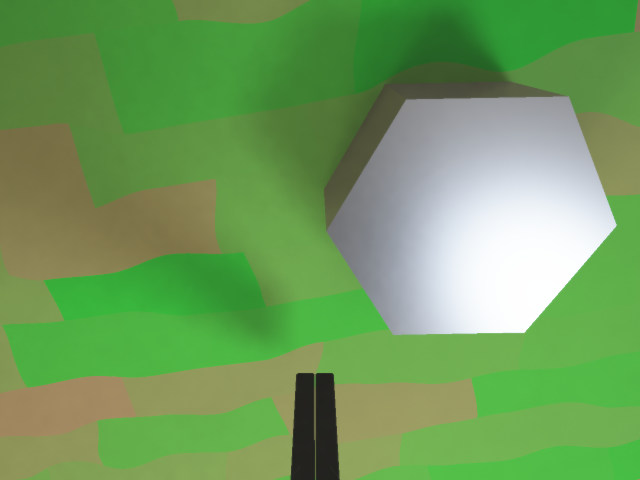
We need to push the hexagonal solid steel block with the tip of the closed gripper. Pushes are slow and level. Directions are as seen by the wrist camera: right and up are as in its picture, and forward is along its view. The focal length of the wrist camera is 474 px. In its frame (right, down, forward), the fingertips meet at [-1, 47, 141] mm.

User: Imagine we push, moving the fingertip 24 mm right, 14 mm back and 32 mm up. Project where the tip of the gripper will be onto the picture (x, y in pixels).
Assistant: [403, 296]

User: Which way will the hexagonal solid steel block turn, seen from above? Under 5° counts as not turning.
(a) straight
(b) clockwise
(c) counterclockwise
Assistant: a
